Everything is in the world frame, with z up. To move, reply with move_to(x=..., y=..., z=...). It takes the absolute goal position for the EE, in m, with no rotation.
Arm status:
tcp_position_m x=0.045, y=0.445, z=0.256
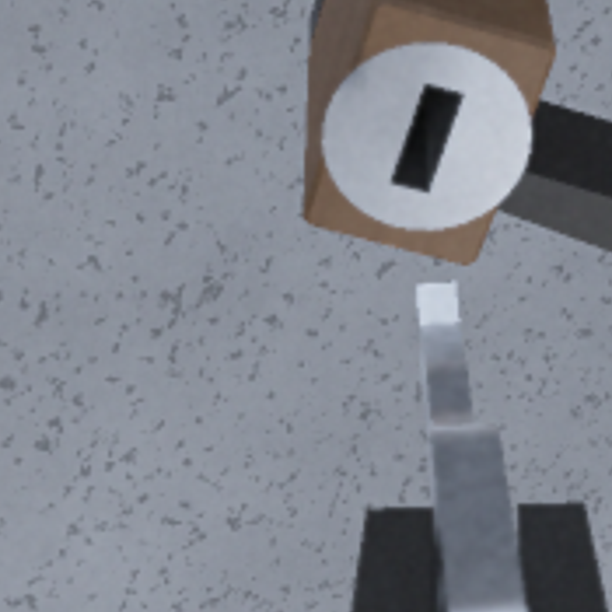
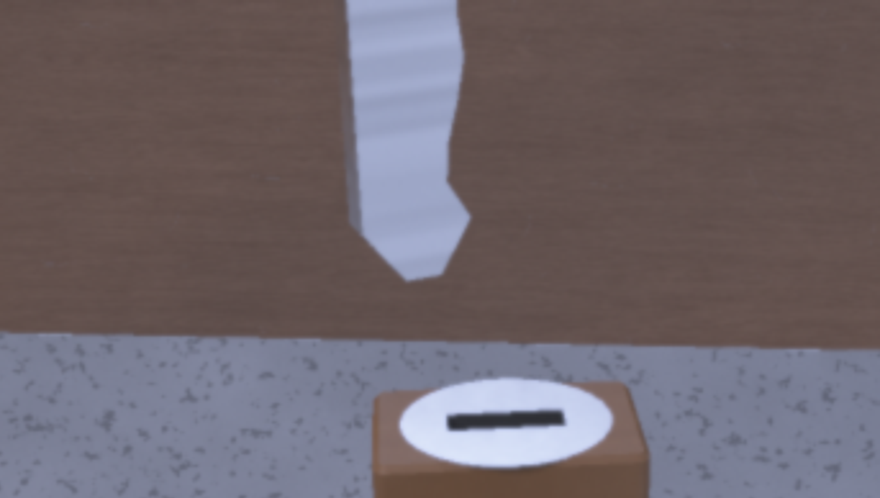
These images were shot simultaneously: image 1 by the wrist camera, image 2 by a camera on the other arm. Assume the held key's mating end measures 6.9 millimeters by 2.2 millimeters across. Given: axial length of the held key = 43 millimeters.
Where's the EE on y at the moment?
0.445 m
